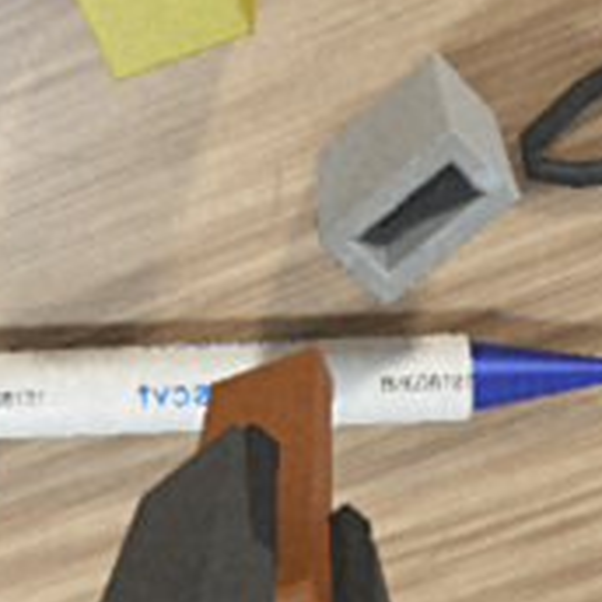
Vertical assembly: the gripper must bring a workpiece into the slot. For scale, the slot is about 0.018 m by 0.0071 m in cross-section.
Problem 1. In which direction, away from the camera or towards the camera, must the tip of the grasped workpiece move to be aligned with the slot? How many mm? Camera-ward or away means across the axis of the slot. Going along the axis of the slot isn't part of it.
23.1 mm towards
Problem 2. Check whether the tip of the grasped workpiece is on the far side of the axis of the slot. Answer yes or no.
yes
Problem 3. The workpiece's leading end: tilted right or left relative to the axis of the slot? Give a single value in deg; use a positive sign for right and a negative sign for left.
+1
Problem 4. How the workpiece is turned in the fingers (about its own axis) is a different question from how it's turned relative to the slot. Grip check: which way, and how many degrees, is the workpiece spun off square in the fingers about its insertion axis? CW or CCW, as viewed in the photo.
CW 21°
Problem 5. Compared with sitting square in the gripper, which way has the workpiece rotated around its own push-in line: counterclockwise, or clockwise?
It has rotated clockwise, by 21 degrees.
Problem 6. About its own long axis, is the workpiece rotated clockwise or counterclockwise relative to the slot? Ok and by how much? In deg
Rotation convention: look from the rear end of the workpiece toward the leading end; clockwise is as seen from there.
21° clockwise
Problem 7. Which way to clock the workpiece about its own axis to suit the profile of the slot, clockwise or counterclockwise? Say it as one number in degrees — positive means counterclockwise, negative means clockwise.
+21
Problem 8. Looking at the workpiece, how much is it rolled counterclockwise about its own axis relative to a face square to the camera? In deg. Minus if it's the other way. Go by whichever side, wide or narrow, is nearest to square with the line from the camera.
+28
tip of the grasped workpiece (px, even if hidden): (271, 378)
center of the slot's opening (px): (419, 220)
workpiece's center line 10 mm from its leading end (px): (268, 411)
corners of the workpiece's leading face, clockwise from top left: (216, 382), (314, 347), (327, 374), (229, 409)
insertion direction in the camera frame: [-0.03, -0.49, 0.87]
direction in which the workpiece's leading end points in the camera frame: [0.00, -0.41, 0.91]
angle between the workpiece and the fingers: 6°
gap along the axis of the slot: 3.0 mm
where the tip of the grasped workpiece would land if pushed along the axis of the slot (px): (272, 368)
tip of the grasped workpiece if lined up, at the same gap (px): (420, 230)
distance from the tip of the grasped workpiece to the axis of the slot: 32.3 mm
